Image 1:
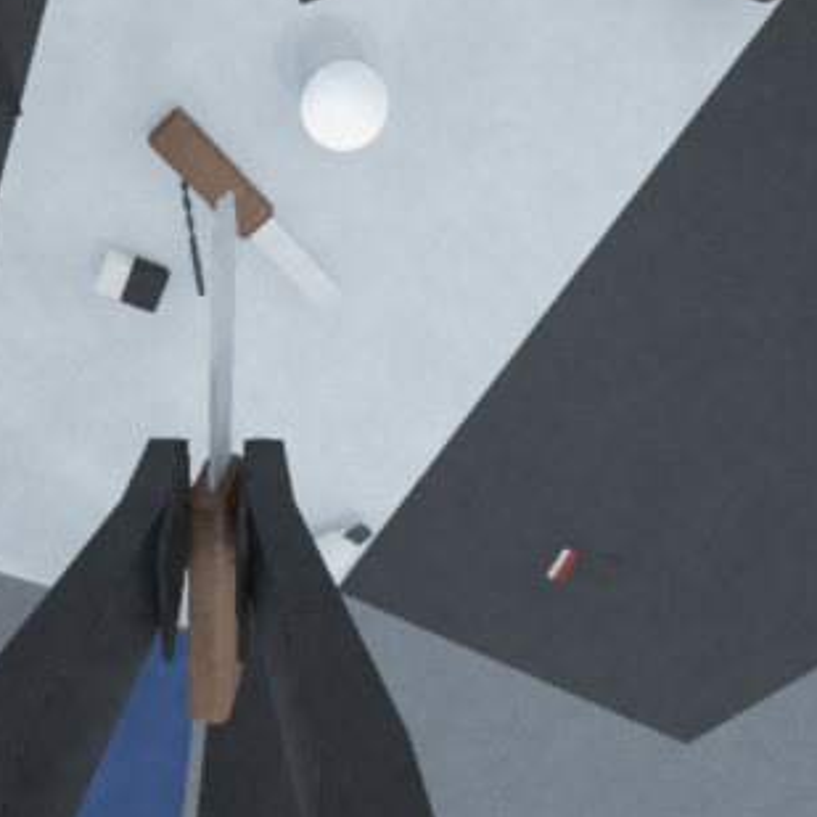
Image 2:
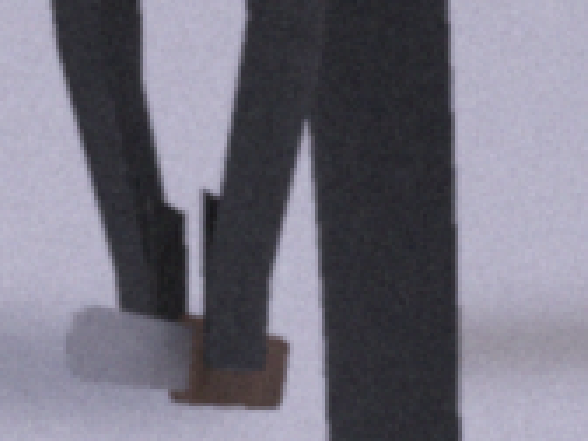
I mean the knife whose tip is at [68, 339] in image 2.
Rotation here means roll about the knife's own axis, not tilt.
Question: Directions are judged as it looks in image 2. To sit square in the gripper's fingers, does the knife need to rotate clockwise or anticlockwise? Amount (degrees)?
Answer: anticlockwise, 9 deg
